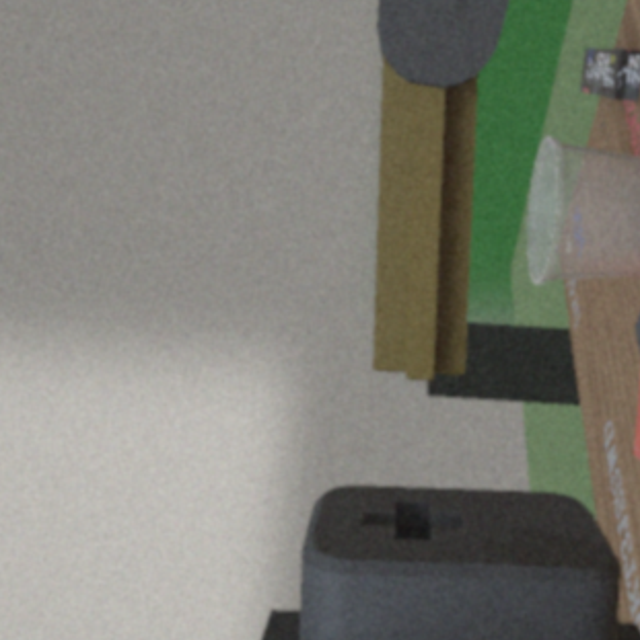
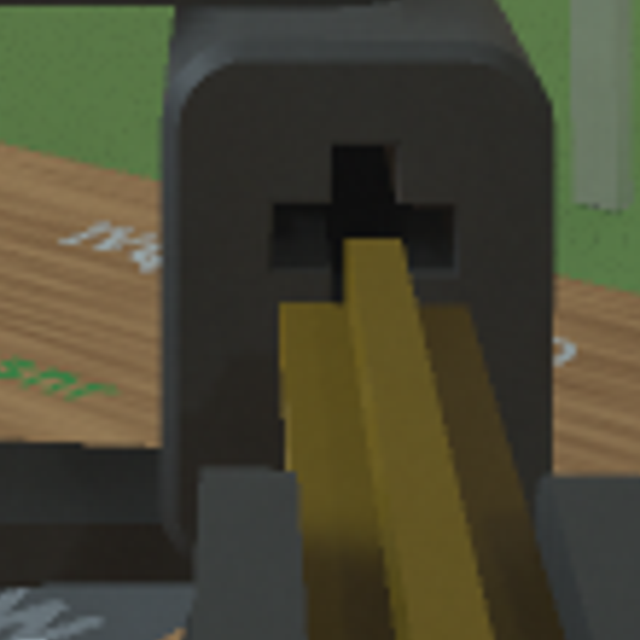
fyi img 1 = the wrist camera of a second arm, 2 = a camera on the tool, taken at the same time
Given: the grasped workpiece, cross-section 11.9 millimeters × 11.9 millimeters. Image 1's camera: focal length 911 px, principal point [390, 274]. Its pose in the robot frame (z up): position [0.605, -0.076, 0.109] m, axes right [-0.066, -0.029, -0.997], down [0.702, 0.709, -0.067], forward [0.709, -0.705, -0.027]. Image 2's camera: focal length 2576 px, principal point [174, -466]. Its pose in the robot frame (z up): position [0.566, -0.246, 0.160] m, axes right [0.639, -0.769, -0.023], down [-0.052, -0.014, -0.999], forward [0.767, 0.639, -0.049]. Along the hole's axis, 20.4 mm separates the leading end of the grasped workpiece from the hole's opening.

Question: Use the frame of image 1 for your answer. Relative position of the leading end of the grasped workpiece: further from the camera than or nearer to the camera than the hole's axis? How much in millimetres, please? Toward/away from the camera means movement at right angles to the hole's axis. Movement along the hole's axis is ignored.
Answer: Nearer, 0.5 mm
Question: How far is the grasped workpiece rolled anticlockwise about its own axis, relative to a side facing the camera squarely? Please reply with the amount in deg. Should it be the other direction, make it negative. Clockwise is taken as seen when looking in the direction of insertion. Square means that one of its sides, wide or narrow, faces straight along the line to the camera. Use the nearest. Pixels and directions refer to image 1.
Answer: 2
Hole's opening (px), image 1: [413, 519]
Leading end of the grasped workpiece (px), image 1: [418, 370]
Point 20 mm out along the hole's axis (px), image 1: [418, 373]
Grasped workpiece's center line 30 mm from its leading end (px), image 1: [427, 139]
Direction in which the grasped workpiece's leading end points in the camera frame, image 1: [-0.03, 0.99, 0.12]
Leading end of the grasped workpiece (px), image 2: [373, 328]
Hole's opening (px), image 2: [364, 238]
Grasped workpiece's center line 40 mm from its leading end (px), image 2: [419, 594]
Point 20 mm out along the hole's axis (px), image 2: [380, 328]
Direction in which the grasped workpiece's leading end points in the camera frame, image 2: [0.02, -0.01, 1.00]
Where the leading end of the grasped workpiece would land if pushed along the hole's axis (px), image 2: [357, 237]
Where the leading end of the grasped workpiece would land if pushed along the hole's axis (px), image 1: [412, 520]
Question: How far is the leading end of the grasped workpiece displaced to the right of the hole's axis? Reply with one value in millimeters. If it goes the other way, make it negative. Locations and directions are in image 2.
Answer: -0.5
